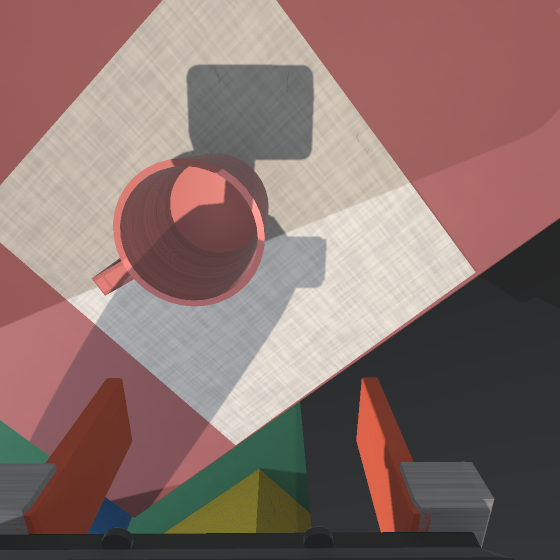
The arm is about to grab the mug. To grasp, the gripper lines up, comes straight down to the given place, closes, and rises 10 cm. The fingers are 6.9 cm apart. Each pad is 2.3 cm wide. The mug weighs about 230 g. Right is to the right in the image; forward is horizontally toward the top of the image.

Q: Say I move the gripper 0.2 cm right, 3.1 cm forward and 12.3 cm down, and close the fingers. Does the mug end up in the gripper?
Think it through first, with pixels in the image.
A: Open fingertips: [204, 223] and [323, 223]
Their height above the table: 6.7 cm
Way in: clear.
The fingers overlap it by 3.0 cm from their tips.
Width at the pads: 0.5 cm
Once gripped, the pads press on it about 10° from head-on.
Weight: about 230 g
Center of mass: [199, 221], 4.1 cm horizontally from the middle of where it's gripped
The pads can hold that.
Answer: Yes.

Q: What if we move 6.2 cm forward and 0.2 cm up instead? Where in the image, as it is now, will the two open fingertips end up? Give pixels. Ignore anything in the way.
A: [90, 201] and [378, 201]

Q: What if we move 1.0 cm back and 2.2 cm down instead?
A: [154, 392] and [344, 392]

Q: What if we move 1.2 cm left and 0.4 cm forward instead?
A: [87, 398] and [320, 398]

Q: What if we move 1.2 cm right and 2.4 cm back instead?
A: [174, 471] and [388, 470]

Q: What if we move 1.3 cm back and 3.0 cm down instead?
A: [161, 385] and [340, 384]
